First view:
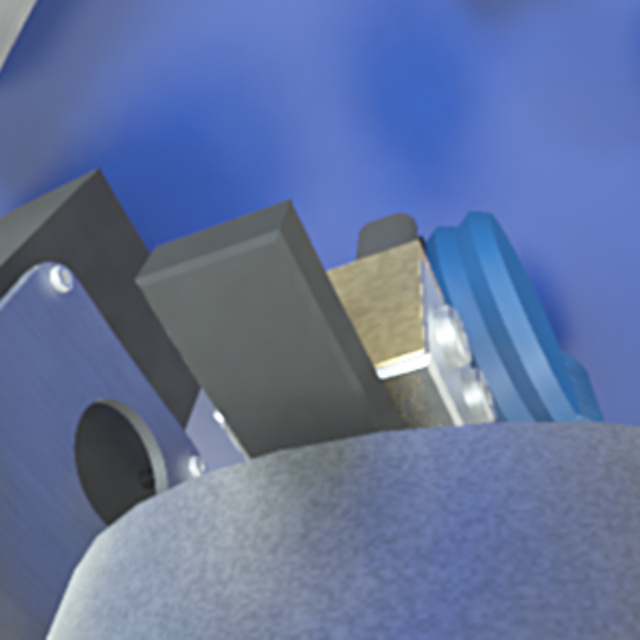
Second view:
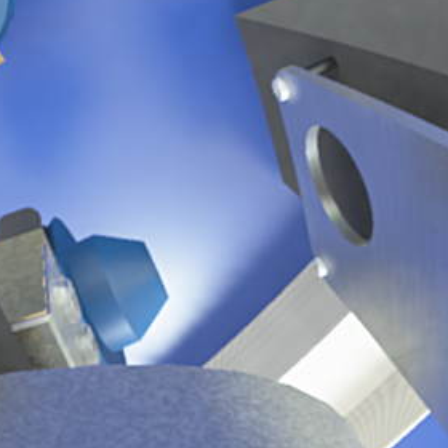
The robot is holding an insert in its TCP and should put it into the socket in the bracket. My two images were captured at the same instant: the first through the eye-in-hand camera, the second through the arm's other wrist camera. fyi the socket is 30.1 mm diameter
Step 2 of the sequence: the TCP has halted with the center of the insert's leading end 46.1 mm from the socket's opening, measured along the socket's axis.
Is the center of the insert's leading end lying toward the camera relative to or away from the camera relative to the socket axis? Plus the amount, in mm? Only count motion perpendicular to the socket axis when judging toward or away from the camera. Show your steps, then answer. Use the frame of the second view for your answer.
The second view: tip at (156, 269), socket at (337, 186)
The first view: tip at (317, 403), socket at (123, 467)
Let g be the gap along the axis, d the offset away from the second view's camera, and s the offset downward in the second view
s ≈ 0.1 mm
In the second view it looks 43.6 mm out along the axis: 0.93 g + 0.37 d = 43.6
In the first view it looks -2.0 mm across the axis (down is positive): -0.94 d - 0.33 s = -2.0
Solving: g = 46.0 mm, d = 2.1 mm
So: Away, 2.1 mm
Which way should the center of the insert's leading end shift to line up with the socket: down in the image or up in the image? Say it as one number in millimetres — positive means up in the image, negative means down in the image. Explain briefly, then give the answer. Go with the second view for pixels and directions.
Tip at (156, 269), socket at (337, 186)
Gap along the axis ≈ 46.1 mm
Pushed straight in, it lands at (335, 188)
Its miss has a component of 0.4 px down in the image
Scale that way ≈ 4.29 px/mm
Offset = 0.4 / 4.29 = 0.1 mm
So: 0.1
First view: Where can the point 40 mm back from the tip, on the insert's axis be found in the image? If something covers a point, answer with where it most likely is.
(521, 320)
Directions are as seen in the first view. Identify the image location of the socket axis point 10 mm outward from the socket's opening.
(161, 458)
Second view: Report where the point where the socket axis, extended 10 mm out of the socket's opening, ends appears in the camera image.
(301, 204)
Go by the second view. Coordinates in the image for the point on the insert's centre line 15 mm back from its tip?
(96, 296)
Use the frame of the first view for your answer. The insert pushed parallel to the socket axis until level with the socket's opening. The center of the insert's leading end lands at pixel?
(122, 457)
